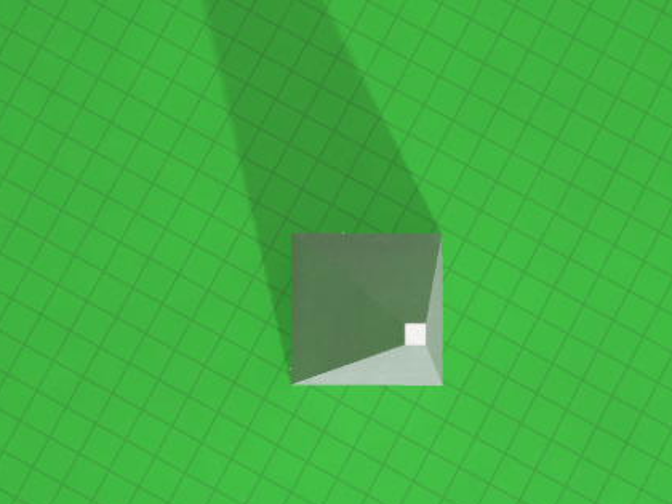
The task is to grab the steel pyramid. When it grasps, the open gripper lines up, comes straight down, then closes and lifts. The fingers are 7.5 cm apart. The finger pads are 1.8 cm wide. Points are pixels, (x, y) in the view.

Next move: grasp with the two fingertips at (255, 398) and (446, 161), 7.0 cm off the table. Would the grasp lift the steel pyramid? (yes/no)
no
